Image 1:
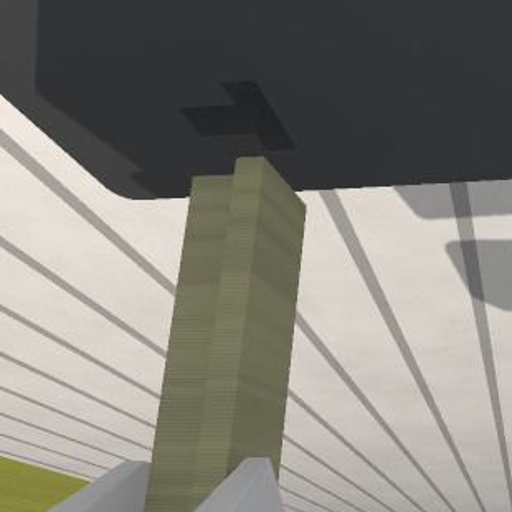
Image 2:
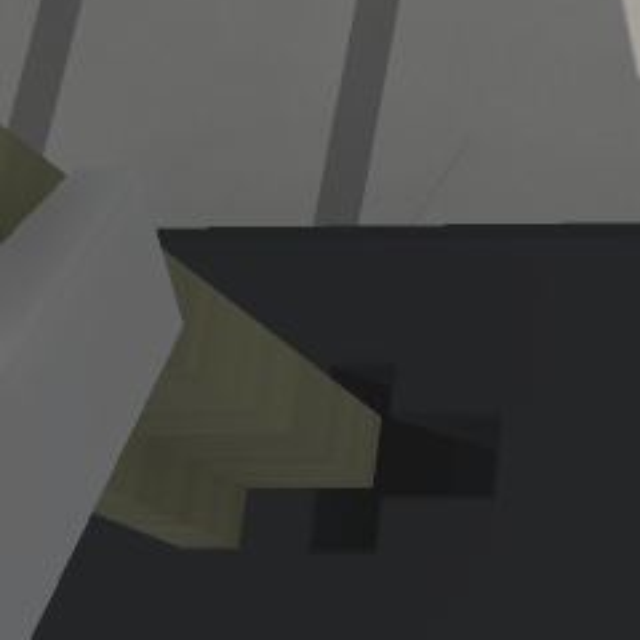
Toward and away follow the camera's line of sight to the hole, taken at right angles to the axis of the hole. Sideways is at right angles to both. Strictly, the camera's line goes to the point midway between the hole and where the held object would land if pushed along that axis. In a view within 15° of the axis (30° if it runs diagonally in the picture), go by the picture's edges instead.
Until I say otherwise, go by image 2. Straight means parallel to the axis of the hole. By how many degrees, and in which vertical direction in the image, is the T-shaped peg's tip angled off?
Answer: 7.1° down
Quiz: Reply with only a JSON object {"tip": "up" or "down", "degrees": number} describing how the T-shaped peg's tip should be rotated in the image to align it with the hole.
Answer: {"tip": "up", "degrees": 7.1}
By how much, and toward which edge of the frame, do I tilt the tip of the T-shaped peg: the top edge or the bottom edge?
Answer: 7.1° toward the top edge
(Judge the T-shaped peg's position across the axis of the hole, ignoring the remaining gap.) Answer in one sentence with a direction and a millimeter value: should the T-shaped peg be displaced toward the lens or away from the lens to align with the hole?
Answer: It should be displaced 3.9 mm toward the lens.
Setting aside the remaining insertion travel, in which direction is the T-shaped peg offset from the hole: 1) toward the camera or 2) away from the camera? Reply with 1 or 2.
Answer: 2
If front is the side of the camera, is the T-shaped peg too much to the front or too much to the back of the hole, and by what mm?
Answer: Too much to the back, 3.9 mm.
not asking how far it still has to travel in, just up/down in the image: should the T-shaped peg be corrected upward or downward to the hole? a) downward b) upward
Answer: b
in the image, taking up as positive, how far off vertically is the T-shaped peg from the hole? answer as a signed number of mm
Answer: -1.9 mm
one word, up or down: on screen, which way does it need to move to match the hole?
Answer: up
